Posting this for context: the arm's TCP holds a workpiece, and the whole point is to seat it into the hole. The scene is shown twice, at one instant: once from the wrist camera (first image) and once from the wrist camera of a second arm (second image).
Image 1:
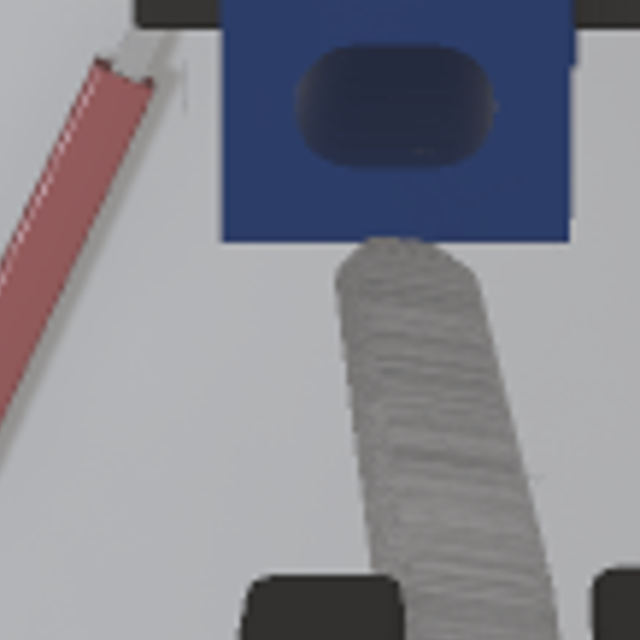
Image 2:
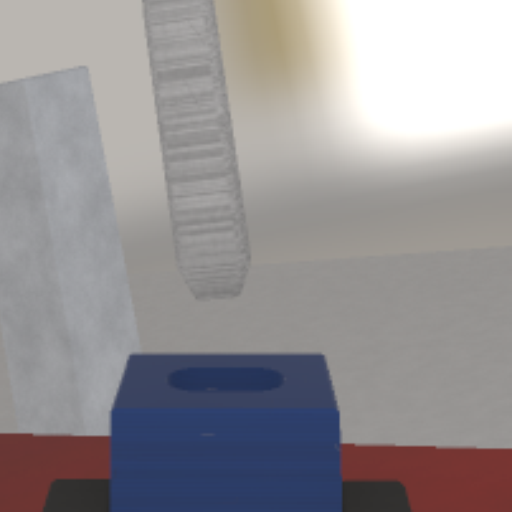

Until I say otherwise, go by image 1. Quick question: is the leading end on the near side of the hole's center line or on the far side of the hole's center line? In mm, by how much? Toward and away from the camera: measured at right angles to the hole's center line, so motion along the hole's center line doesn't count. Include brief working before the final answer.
Image 1: leading end at (402, 257), hole at (395, 106)
Image 2: leading end at (218, 296), hole at (225, 378)
Let g be the gap along the axis, d the offset away from image 1's camera, and s the offset to the right in image 1
s ≈ 1.6 mm
In image 1 it looks 9.2 mm out along the axis: 0.36 g + 0.93 d - 0.01 s = 9.2
In image 2 it looks 9.2 mm out along the axis: 0.95 g + 0.3 d + 0.04 s = 9.2
Solving: g = 7.4 mm, d = 7.0 mm
Final answer: 7.0 mm to the far side
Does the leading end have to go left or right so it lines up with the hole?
left
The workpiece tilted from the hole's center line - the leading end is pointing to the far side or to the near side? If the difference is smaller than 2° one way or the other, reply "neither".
neither
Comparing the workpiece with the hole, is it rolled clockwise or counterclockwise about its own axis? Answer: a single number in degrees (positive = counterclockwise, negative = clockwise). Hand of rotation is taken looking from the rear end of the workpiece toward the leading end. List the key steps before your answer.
Across its leading end, its midline runs from (360, 251) to (443, 263)
Matched to the hole, that would run from (359, 260) to (444, 254)
So it's rolled about 12° clockwise
Final answer: -12
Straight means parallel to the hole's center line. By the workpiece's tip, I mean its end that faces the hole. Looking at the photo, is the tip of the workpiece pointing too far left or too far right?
It's pointing too far left.
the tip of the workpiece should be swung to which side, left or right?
right
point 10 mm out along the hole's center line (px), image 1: (387, 165)
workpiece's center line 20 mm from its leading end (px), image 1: (432, 420)
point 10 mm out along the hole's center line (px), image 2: (224, 289)
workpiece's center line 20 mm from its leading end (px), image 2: (196, 133)
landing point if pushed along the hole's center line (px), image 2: (219, 359)
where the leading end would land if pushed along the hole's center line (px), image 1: (406, 210)
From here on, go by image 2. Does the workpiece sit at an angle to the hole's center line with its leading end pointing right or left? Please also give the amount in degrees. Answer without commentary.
8° right
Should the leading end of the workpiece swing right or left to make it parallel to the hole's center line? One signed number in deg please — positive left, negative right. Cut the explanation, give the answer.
8
